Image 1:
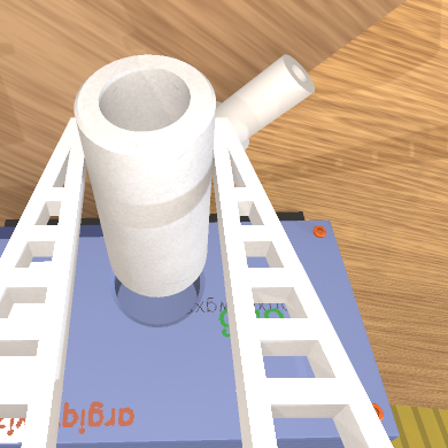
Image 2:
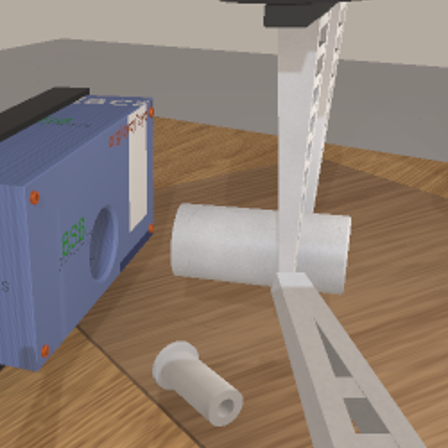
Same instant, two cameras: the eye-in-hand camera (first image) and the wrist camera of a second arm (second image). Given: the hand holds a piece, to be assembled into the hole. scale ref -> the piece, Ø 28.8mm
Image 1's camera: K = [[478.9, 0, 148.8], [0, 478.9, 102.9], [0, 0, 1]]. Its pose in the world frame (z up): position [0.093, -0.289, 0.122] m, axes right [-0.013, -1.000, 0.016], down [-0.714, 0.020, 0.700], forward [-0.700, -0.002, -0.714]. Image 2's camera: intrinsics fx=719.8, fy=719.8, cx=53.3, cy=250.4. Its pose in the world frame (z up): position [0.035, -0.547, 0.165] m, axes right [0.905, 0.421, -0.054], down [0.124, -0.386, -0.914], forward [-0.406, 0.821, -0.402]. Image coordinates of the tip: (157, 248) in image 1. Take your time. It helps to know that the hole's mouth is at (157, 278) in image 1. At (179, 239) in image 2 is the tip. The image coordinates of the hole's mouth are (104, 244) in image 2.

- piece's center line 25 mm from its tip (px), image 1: (153, 200)
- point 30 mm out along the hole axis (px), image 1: (157, 233)
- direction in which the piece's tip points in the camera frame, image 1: [0.06, 0.71, 0.70]
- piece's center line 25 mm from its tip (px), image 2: (244, 245)
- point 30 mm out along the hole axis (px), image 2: (174, 253)
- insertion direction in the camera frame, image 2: [-0.91, -0.12, 0.41]
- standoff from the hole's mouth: 32.0 mm
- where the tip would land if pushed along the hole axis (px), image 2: (104, 230)
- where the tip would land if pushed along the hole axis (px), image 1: (157, 295)
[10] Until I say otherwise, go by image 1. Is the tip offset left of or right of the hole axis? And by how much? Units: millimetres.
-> 0.1 mm right
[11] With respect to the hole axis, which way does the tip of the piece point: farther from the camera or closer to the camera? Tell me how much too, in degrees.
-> 0°
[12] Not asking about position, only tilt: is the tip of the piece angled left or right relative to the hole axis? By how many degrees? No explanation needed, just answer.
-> 2° right
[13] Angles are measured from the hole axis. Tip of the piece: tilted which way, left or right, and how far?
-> 2° to the right
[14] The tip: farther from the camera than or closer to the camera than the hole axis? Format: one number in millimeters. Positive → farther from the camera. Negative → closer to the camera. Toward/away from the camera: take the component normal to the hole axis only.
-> -6.2
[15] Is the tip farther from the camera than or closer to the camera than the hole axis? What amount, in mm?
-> 6.2 mm closer
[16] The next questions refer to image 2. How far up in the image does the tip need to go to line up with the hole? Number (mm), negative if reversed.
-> -5.6
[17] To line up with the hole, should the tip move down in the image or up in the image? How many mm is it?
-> 5.6 mm down
